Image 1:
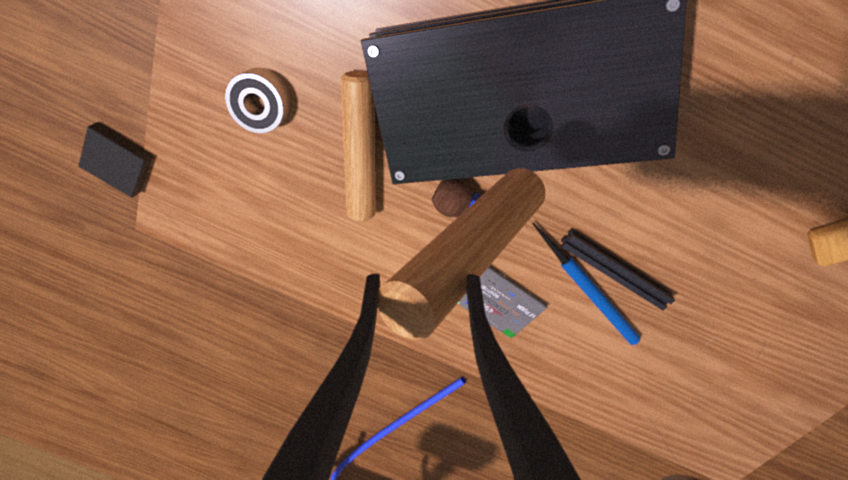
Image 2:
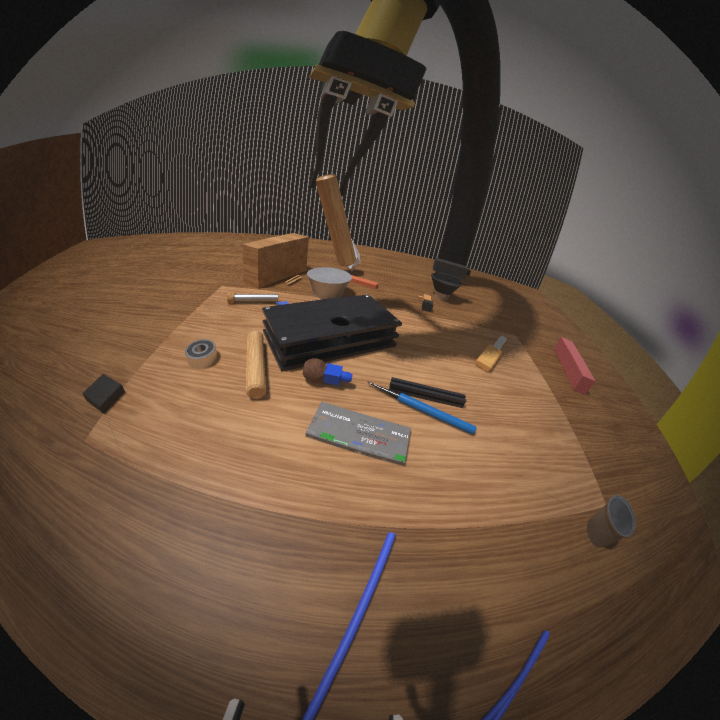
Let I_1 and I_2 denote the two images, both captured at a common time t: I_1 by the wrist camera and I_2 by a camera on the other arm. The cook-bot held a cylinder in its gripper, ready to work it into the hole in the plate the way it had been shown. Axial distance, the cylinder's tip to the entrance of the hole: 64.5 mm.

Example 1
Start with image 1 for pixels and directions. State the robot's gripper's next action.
Swing the cylinder's rear end 21.2 degrees right and 2.9 degrees away from the camera, pivoting on its tip. Shift the cylinder 1.8 mm right and 1.0 mm towards the camera. Then slide it straight in.

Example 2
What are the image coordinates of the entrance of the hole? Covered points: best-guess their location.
[528, 128]

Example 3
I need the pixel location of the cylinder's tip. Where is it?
[524, 188]

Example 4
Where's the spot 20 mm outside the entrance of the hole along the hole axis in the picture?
[528, 143]

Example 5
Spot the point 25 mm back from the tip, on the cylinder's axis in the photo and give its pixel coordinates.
[498, 216]

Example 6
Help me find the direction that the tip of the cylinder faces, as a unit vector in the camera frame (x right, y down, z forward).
[0.51, -0.45, 0.73]

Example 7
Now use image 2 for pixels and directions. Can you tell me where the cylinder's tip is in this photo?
[347, 263]

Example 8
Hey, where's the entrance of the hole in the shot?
[340, 320]

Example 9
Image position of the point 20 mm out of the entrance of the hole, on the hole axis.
[343, 303]

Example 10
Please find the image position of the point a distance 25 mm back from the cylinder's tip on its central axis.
[341, 239]

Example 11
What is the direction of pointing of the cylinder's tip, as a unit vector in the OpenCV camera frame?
[0.20, 0.70, 0.69]

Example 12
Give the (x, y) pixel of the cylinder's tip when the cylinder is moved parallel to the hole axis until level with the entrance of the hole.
[339, 320]

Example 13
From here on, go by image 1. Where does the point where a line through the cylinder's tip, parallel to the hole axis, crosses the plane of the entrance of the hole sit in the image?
[524, 131]
